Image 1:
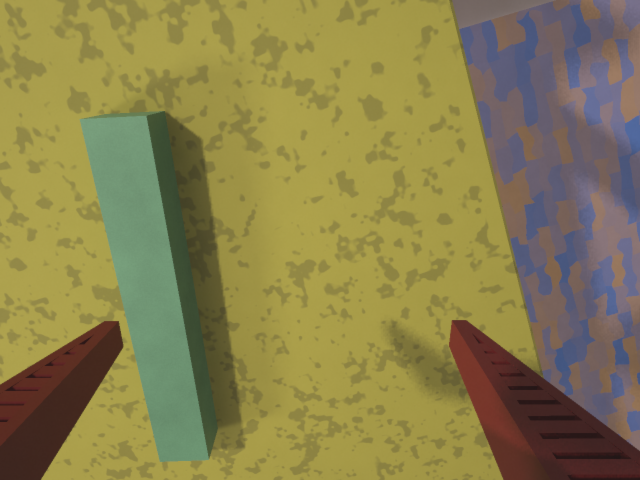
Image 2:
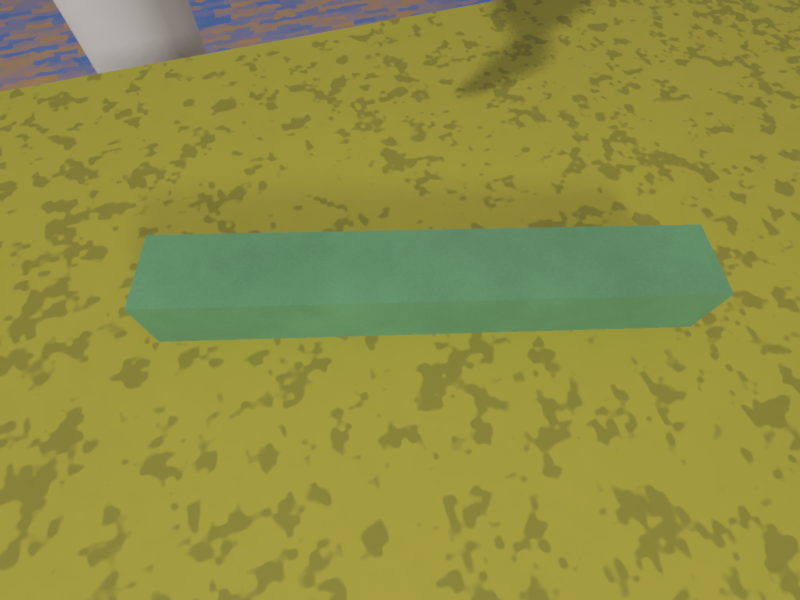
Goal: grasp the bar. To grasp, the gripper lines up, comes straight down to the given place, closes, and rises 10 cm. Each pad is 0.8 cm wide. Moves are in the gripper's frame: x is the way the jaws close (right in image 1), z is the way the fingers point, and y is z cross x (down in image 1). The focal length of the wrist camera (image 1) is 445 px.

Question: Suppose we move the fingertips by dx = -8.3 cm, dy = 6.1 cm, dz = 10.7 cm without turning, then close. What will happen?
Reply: The fingers miss it, and close on air.

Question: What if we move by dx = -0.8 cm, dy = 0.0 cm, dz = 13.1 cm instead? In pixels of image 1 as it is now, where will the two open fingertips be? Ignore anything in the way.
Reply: (206, 203) and (372, 202)

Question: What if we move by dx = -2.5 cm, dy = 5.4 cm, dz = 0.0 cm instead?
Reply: (72, 478) and (356, 478)

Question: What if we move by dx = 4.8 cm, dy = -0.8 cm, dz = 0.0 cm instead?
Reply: (292, 309) and (629, 308)

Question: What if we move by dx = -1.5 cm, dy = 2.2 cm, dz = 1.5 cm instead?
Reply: (104, 365) and (384, 364)

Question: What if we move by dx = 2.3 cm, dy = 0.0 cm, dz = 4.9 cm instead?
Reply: (235, 263) and (476, 262)

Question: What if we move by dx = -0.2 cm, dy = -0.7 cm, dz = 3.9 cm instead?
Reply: (157, 257) and (415, 256)

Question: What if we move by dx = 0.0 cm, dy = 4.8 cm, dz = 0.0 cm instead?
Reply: (145, 463) and (435, 463)
